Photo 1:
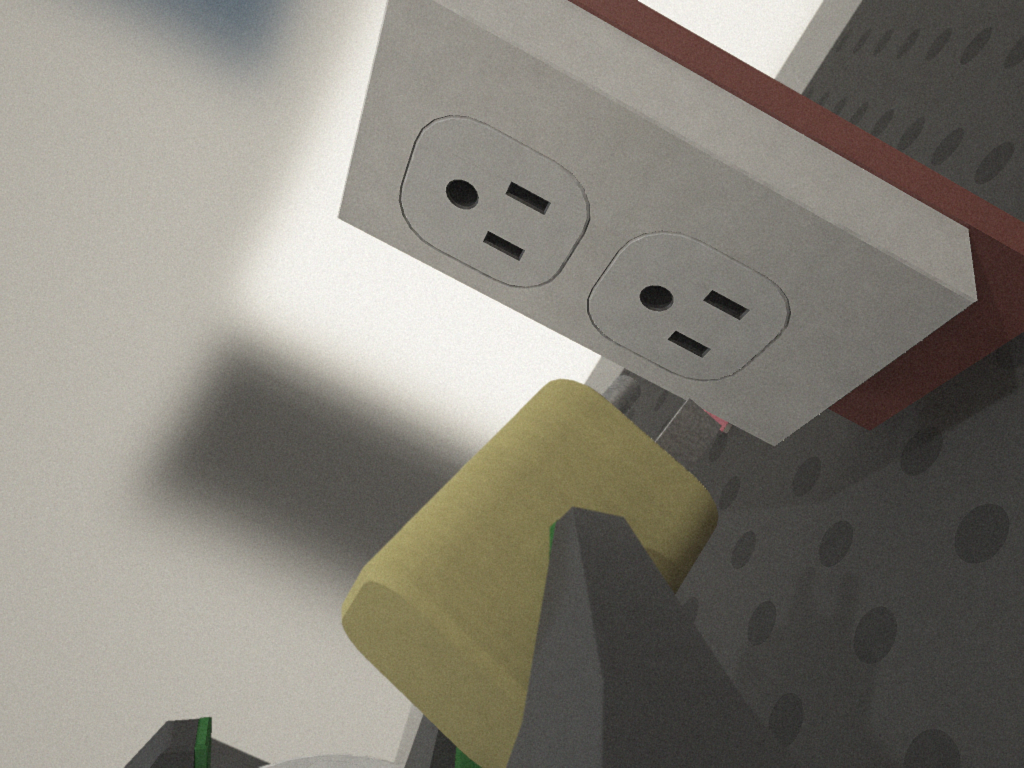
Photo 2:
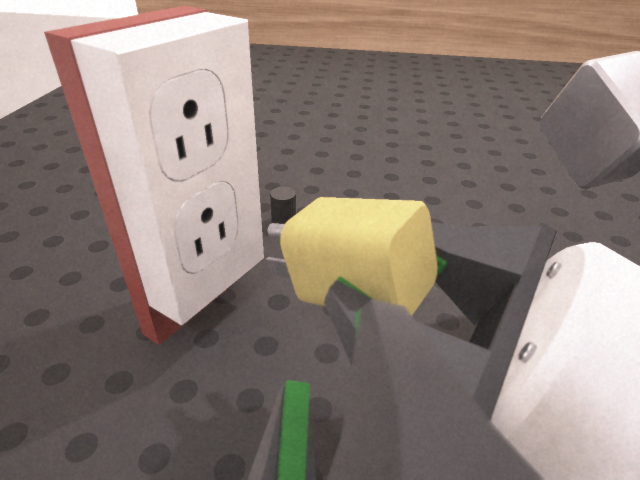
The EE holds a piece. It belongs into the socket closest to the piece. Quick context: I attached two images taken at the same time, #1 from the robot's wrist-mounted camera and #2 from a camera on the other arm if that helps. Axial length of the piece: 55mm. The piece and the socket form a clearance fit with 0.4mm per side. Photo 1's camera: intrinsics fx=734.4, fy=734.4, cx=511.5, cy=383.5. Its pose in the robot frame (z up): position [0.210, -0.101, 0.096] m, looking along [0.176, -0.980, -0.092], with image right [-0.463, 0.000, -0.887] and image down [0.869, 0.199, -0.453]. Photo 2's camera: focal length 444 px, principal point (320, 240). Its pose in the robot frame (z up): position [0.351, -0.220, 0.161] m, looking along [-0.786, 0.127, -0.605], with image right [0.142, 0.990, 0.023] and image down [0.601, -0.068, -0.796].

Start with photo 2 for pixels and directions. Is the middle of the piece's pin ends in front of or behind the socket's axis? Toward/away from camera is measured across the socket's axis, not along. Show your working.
Photo 2: tip at (276, 244), socket at (209, 228)
Photo 1: tip at (657, 410), socket at (683, 312)
Let g be the gap along the axis, d the offset away from photo 2's camera, and s the offset downward in photo 2
s ≈ -4.8 mm
In photo 2 it looks 23.6 mm out along the axis: 0.78 g + 0.62 d + 0.01 s = 23.6
In photo 1 it looks -0.3 mm across the axis (right is positive): 0.92 d + 0.38 s = -0.3
Solving: g = 29.0 mm, d = 1.7 mm
Answer: behind
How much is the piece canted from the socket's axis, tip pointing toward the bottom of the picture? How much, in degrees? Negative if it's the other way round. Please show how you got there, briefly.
Tip at (276, 244)
50 mm back along its center line: (400, 260)
If it were straight, that would be at (403, 300)
The difference has a component of 33.8 px toward the top of the picture
At about 3.31 px/mm, that's 33.8 / 3.31 = 10.2 mm
Its back end leans asin(10.2 / 50) = 12° that way, so its tip points toward the bottom of the picture
Answer: 12
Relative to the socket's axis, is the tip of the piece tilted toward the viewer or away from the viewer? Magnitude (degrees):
14° away
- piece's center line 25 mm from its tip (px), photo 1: (574, 514)
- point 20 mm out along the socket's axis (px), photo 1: (664, 390)
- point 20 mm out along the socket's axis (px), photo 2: (249, 246)
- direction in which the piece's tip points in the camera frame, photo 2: [-0.79, -0.09, 0.61]
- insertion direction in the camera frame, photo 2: [-0.84, -0.35, 0.43]
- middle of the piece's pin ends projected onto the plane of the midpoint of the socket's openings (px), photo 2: (216, 217)
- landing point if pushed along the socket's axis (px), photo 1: (686, 292)
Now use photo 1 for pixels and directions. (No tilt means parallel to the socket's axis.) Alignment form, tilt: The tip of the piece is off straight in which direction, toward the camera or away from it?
The tip is off straight by 6° away from the camera.
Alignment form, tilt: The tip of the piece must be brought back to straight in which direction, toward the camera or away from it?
The tip must be brought back 6° toward the camera.
